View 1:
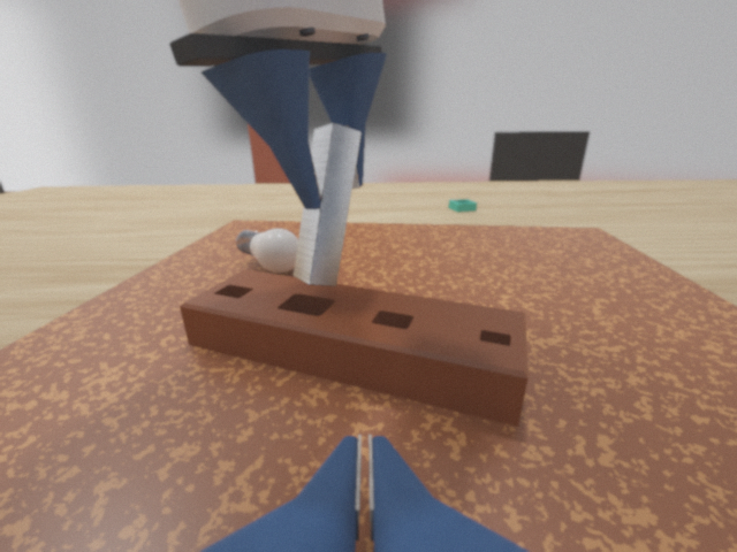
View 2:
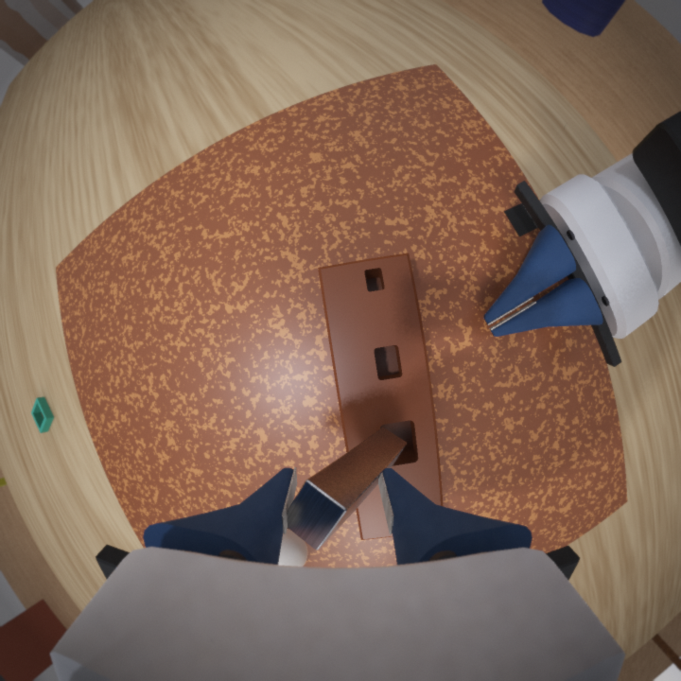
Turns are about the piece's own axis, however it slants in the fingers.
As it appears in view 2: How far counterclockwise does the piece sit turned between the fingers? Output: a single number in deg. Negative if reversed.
-29
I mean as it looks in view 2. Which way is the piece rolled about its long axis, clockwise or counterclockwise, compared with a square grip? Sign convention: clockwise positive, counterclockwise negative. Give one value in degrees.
29
